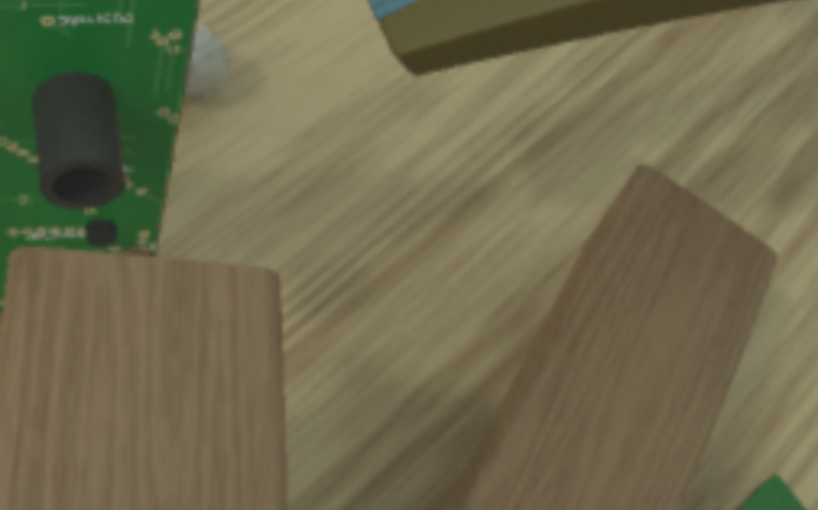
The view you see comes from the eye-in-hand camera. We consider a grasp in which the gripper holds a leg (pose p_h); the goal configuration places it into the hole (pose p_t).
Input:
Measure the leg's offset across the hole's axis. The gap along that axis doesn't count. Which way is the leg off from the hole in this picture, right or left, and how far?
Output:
Right, 5.5 mm
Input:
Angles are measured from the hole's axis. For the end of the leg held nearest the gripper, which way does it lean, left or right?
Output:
left
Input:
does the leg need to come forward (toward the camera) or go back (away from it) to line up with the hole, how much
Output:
forward, 5.4 mm
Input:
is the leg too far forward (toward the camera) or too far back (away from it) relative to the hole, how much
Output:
too far back, 5.4 mm
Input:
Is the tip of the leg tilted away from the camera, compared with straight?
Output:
Yes
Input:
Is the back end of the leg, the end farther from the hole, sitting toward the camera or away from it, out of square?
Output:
Toward the camera
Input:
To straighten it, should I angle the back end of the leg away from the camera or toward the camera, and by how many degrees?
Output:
Away from the camera, 12 degrees
